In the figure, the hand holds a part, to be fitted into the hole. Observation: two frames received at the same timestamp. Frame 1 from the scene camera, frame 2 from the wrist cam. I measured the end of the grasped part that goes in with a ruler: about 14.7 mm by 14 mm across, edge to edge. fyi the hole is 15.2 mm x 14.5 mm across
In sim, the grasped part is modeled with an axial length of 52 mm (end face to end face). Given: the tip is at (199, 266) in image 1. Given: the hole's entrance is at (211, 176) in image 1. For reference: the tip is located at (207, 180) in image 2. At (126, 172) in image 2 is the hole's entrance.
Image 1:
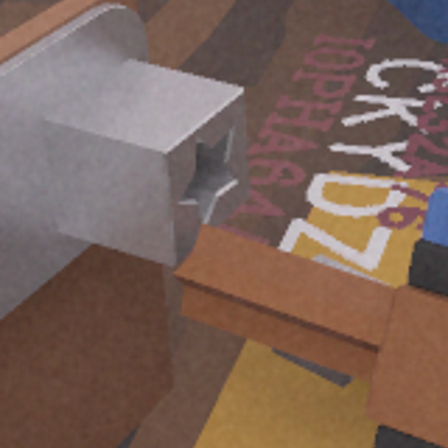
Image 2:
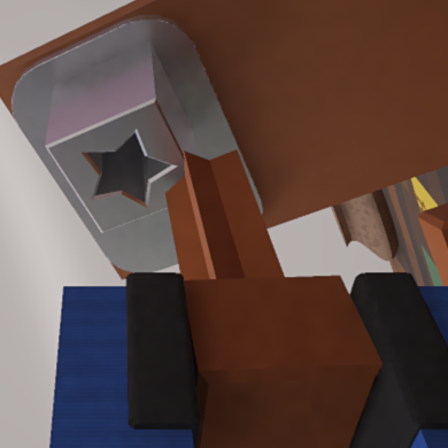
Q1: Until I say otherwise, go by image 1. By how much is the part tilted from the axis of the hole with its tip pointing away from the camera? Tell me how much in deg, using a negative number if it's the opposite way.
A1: -3
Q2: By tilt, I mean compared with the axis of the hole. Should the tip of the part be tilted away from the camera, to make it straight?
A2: Yes
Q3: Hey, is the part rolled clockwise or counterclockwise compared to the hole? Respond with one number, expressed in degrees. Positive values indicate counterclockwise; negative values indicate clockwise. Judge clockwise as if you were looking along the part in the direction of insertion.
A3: -26
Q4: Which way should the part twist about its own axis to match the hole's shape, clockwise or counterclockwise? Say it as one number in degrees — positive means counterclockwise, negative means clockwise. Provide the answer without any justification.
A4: 26
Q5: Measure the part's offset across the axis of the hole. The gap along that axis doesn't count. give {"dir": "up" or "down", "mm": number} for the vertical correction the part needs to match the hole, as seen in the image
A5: {"dir": "up", "mm": 13.9}
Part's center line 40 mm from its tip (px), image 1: (430, 346)
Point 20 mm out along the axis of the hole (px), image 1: (322, 206)
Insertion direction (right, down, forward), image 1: [-0.92, -0.19, 0.34]
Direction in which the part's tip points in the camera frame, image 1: [-0.92, -0.24, 0.30]
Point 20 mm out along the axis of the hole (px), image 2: (128, 246)
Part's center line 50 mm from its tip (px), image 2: (275, 418)
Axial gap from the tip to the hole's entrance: 1.6 mm
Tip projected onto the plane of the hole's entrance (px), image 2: (206, 175)
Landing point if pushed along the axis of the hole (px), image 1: (191, 264)
